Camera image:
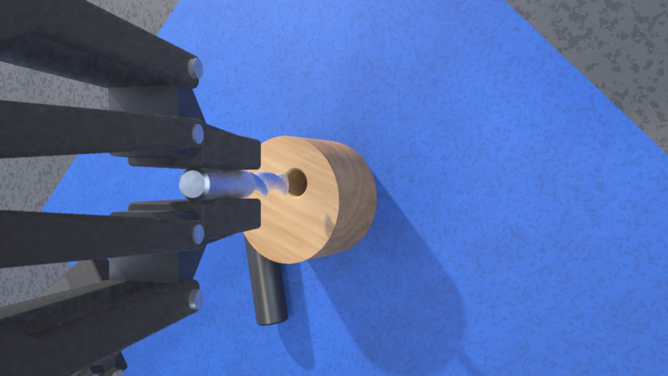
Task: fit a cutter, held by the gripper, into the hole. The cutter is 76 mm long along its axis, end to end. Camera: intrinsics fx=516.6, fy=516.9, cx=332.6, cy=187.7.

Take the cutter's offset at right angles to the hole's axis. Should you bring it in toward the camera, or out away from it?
Out away from it

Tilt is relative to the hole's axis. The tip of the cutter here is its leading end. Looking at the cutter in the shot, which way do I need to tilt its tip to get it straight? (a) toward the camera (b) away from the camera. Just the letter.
a
